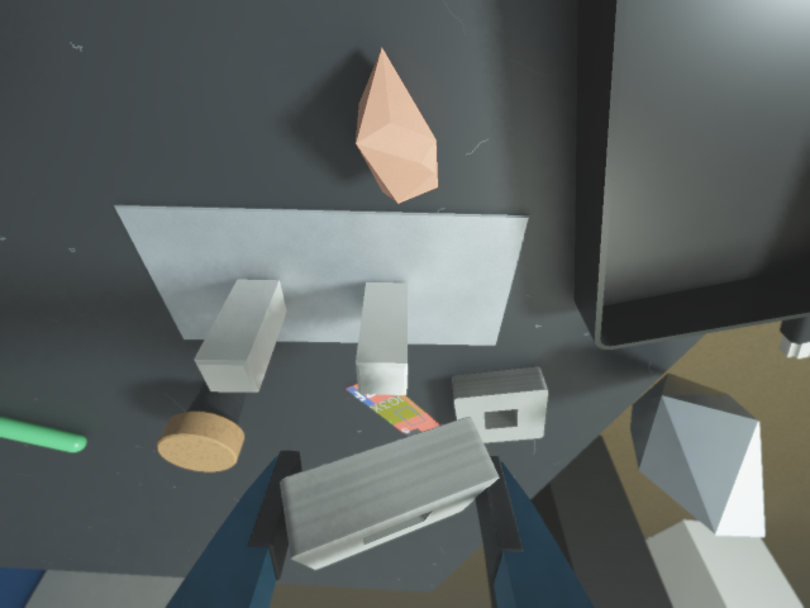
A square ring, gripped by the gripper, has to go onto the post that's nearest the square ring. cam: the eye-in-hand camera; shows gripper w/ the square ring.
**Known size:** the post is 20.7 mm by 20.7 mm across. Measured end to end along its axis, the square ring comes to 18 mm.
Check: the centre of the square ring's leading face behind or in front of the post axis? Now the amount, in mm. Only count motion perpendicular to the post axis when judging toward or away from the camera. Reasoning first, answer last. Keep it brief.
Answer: Leading end at (379, 470), post at (381, 381)
Gap along the axis ≈ 38.2 mm
Pushed straight on, it lands at (384, 377)
Its miss has a component of 4.0 px toward the viewer
Scale that way ≈ 1.5 px/mm
Offset = 4.0 / 1.5 = 2.7 mm
=> In front, 2.7 mm

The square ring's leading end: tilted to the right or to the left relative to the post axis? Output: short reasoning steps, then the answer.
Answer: Leading end at (379, 470)
10 mm back along its center line: (389, 502)
If it were straight, that would be at (378, 502)
The difference has a component of 11.1 px to the right
At about 3.16 px/mm, that's 11.1 / 3.16 = 3.5 mm
Its back end leans asin(3.5 / 10) = 20° that way, so its leading end points to the left
=> Left

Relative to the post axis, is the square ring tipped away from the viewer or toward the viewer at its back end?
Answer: Away

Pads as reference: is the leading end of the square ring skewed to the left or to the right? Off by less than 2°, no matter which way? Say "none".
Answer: Left
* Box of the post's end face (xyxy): [358, 367, 404, 395]
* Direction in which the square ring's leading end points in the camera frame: [-0.33, -0.77, 0.55]
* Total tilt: 23°
